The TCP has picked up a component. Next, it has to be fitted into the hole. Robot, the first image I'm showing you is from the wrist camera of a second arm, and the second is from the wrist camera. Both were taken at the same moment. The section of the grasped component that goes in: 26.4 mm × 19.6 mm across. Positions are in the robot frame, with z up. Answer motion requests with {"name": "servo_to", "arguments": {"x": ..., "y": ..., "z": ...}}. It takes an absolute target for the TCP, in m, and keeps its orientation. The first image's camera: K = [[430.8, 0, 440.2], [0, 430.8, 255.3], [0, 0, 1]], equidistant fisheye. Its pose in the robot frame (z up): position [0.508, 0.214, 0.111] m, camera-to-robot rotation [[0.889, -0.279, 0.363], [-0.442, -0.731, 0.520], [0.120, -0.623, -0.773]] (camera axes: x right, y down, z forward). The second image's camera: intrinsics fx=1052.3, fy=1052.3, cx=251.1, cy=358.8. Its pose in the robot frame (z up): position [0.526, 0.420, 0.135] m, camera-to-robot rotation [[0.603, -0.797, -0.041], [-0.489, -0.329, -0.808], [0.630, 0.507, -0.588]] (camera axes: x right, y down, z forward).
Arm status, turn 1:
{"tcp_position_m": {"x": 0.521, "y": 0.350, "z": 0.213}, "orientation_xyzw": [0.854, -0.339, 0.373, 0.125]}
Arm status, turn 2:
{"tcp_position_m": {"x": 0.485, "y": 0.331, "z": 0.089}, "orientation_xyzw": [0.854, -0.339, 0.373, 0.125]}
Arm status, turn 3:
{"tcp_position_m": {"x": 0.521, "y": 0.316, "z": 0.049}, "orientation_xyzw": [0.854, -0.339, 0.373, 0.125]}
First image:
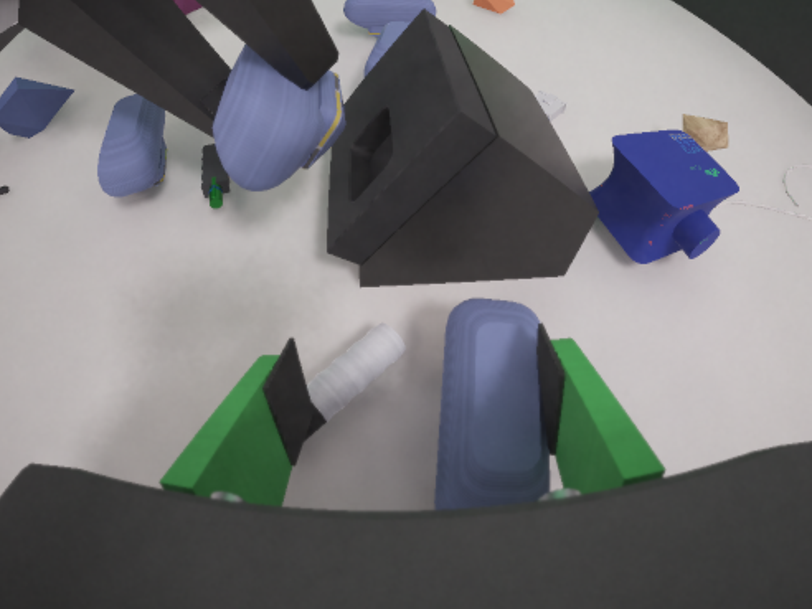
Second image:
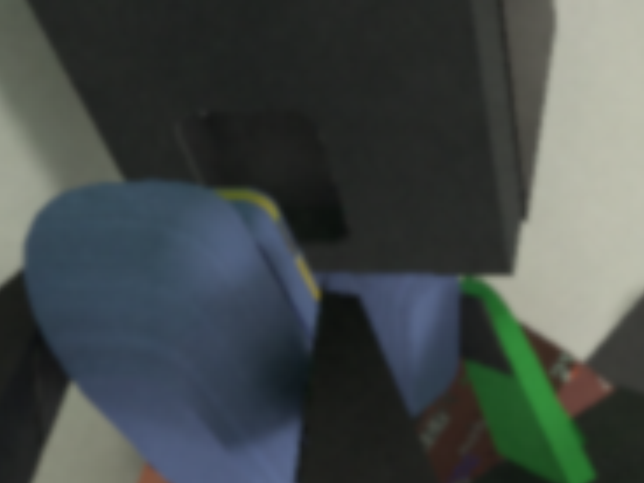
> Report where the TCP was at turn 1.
{"x": 0.521, "y": 0.350, "z": 0.213}

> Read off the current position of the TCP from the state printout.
{"x": 0.521, "y": 0.316, "z": 0.049}
